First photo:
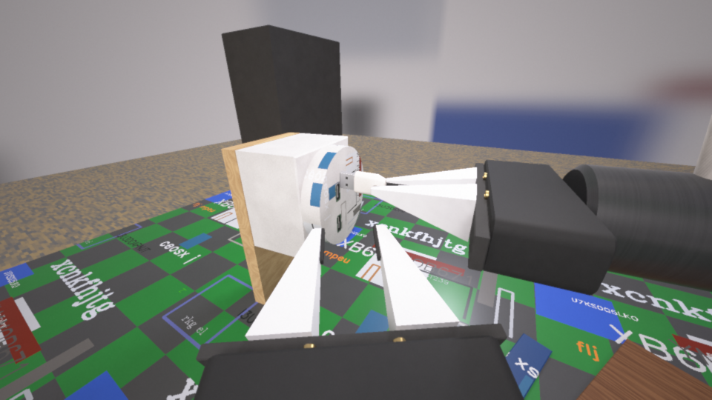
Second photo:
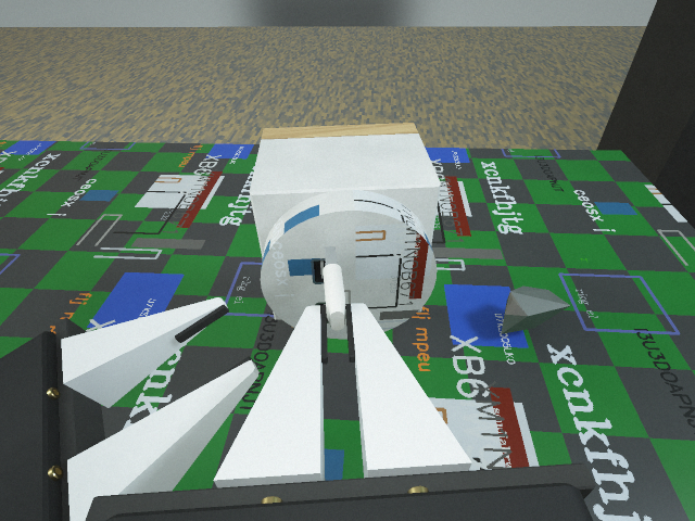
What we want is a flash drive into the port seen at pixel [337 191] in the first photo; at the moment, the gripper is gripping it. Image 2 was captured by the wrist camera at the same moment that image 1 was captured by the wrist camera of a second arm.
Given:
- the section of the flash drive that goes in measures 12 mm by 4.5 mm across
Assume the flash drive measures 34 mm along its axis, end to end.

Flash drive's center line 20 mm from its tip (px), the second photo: (334, 292)
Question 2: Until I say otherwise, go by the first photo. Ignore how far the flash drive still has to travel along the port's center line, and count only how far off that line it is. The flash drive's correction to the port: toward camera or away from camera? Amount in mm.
Toward camera, 1.0 mm.
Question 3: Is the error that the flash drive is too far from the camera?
Yes
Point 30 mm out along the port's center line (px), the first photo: (375, 198)
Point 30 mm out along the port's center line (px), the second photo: (321, 324)
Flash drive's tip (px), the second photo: (330, 256)
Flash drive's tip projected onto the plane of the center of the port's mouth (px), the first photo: (340, 179)
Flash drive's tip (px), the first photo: (340, 179)
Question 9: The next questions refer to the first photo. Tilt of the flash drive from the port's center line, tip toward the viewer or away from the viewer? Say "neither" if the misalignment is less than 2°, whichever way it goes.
Toward
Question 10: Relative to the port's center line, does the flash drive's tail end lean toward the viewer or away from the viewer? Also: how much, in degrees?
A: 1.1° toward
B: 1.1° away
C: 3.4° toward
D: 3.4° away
D
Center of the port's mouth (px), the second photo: (320, 271)
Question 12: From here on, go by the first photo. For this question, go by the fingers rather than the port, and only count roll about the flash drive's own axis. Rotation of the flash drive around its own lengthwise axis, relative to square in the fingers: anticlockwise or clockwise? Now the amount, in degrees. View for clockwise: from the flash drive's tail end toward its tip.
0.1° clockwise
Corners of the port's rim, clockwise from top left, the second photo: (313, 260), (325, 260), (327, 281), (315, 282)
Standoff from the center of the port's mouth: 0.5 mm
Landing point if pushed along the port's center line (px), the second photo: (330, 256)
